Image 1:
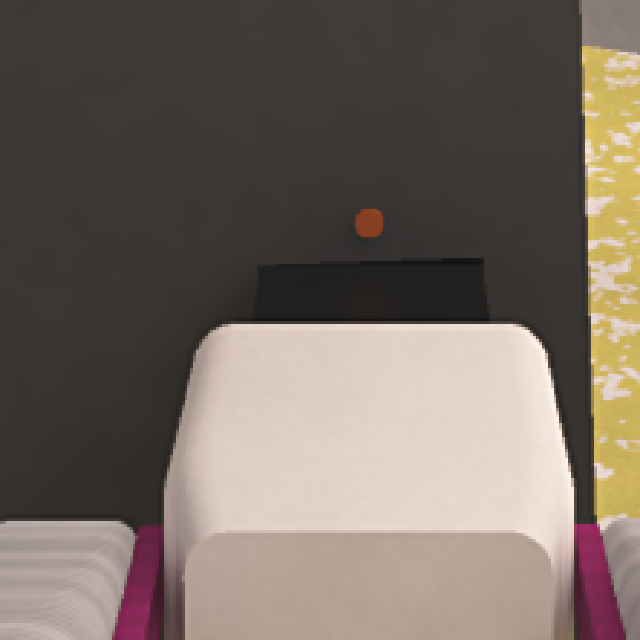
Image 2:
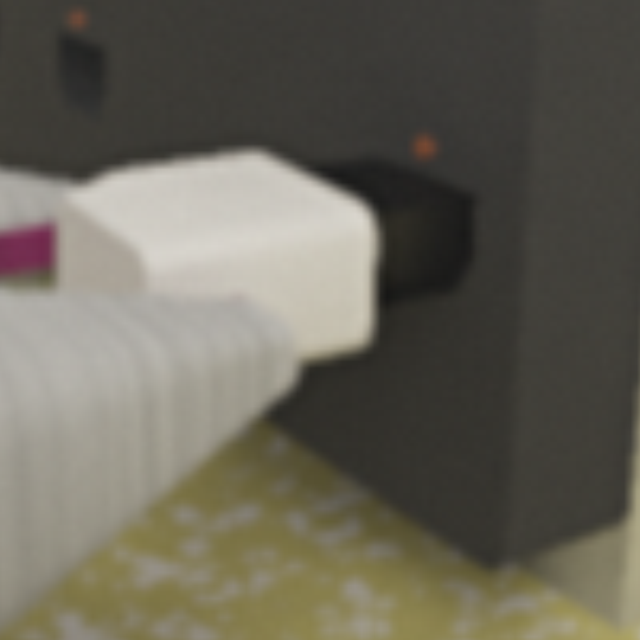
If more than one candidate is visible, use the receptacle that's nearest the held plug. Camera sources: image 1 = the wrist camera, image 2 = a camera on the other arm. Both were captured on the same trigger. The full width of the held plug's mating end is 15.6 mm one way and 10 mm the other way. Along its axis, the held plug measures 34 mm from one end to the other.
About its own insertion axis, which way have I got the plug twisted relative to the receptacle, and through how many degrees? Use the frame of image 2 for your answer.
Clockwise, through 2 degrees.

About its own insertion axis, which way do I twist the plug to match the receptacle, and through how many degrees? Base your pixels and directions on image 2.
Counterclockwise, through 2 degrees.

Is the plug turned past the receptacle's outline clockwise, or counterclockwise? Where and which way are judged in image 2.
clockwise
